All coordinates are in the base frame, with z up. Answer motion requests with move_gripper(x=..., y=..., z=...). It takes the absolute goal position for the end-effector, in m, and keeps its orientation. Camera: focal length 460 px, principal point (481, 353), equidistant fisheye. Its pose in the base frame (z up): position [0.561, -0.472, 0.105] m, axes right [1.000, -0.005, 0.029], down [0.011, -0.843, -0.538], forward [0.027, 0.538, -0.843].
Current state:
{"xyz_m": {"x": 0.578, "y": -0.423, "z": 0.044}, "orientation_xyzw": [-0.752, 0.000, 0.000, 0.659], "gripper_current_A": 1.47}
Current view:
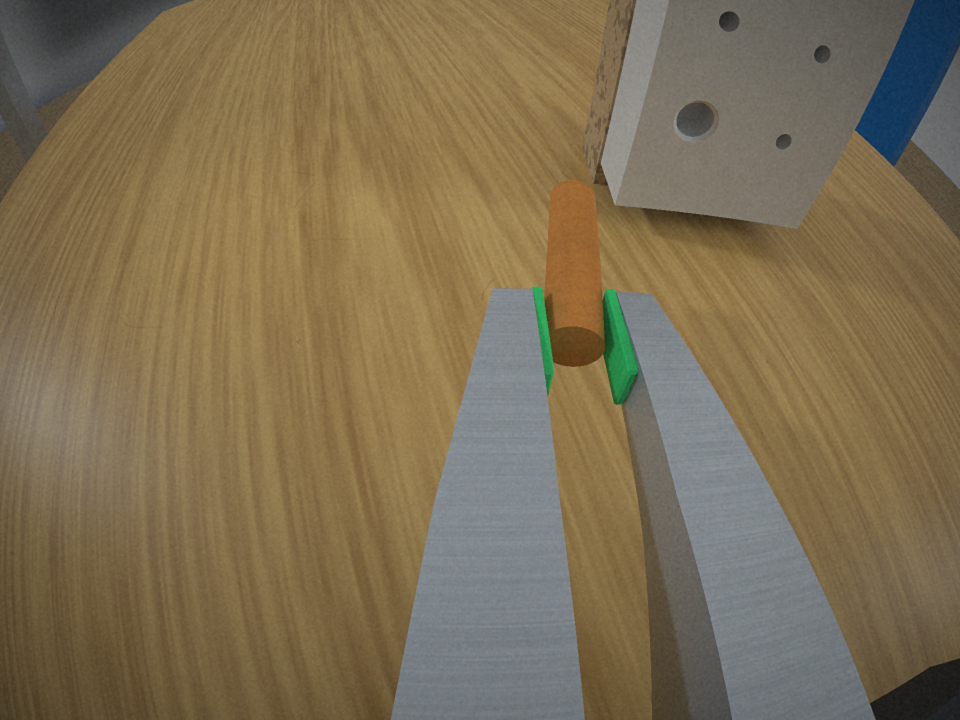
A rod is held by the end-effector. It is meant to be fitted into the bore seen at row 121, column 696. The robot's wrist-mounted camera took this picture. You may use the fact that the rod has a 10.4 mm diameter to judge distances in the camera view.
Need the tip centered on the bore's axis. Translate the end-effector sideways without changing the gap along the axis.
move_gripper(x=0.614, y=-0.423, z=0.057)
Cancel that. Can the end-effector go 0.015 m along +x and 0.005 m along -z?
move_gripper(x=0.593, y=-0.423, z=0.039)
